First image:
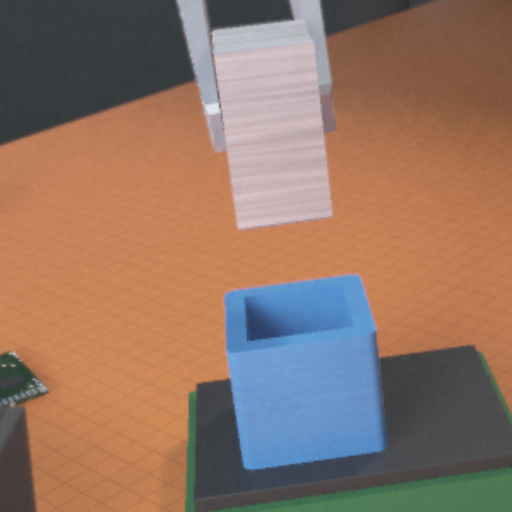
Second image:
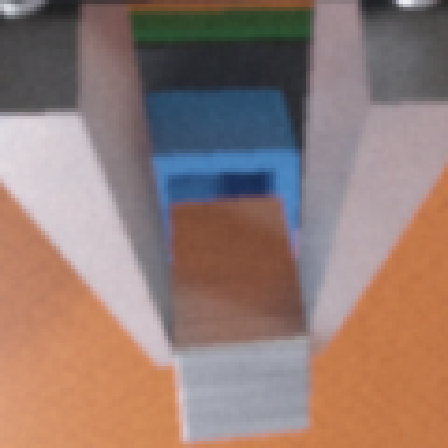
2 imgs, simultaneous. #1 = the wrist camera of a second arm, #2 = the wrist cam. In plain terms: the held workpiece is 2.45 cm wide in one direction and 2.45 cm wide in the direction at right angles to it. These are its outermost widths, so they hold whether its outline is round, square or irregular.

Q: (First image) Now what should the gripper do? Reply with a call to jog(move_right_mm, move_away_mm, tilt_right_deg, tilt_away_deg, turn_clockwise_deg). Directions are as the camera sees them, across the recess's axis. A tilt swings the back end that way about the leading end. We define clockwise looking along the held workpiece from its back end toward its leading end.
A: jog(0.5, -10.6, 0, 1, 1)
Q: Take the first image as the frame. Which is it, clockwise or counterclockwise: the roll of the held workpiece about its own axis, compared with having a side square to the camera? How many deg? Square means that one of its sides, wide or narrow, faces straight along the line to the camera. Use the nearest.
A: counterclockwise, 2°
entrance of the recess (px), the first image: (296, 311)
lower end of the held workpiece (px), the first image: (282, 208)
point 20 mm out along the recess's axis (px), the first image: (288, 241)
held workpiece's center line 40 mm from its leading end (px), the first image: (264, 62)
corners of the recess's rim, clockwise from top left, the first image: (243, 296), (342, 283), (353, 326), (246, 341)
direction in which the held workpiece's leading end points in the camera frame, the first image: [0.10, 0.93, 0.35]
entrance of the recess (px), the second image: (223, 218)
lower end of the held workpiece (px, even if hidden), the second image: (228, 243)
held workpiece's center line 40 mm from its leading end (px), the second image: (242, 366)
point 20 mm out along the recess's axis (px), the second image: (229, 265)
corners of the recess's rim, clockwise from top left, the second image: (165, 175), (277, 169), (276, 258), (172, 264)
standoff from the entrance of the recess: 25.5 mm
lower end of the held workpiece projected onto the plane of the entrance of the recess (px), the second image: (220, 183)
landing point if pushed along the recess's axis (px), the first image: (292, 294)
